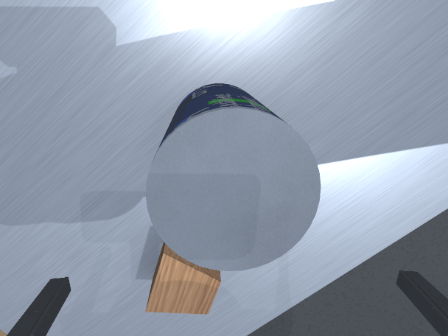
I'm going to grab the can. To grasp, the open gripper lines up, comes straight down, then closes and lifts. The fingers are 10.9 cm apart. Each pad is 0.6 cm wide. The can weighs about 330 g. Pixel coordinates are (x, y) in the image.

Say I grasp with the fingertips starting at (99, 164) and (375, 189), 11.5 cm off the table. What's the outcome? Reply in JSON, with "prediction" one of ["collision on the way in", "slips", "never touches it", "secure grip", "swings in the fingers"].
{"prediction": "secure grip"}
